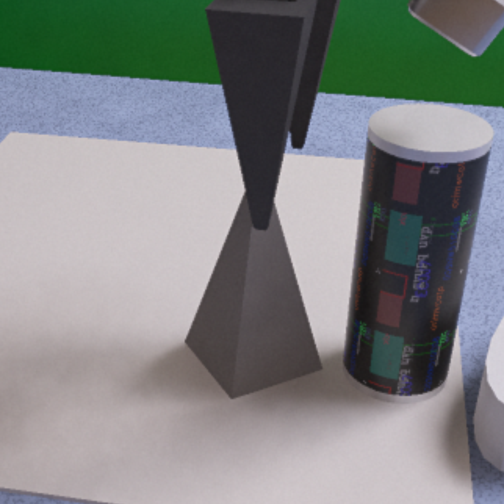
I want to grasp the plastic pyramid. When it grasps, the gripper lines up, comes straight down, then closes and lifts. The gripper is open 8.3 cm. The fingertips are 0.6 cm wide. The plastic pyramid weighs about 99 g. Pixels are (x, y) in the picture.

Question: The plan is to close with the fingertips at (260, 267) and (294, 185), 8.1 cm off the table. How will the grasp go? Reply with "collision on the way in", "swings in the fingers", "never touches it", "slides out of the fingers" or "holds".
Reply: slides out of the fingers
